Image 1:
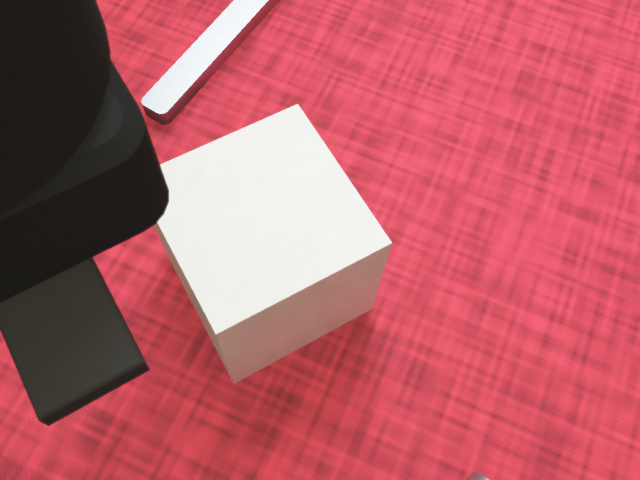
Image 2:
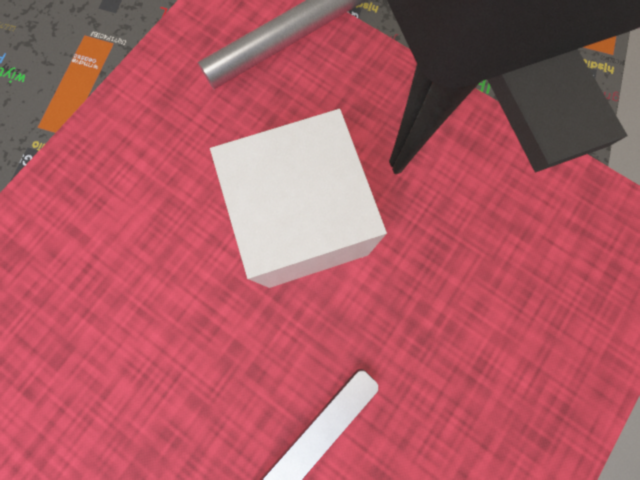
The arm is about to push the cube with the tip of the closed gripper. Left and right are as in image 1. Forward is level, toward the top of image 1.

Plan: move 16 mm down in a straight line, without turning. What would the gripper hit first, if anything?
Nothing
